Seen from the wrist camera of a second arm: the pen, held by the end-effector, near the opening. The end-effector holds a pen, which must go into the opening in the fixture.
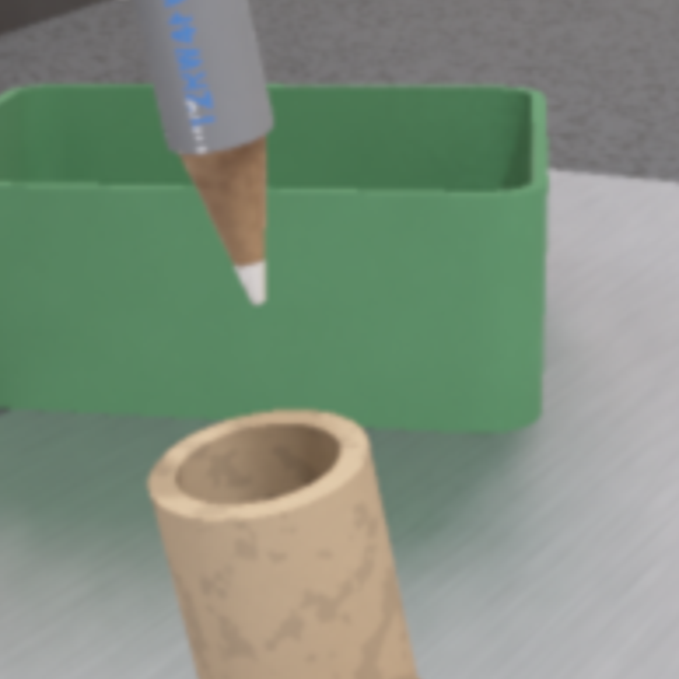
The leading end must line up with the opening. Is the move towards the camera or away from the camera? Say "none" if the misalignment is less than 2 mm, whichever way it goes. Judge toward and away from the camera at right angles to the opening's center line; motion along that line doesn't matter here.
Away

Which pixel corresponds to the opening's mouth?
x=257, y=462

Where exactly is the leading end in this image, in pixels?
x=258, y=301

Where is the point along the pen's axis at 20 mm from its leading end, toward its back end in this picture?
x=206, y=73

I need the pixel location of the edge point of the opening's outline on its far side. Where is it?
x=250, y=426

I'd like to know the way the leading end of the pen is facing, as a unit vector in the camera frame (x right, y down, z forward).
[0.24, 0.92, 0.30]

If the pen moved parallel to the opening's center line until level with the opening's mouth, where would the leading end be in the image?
x=305, y=512
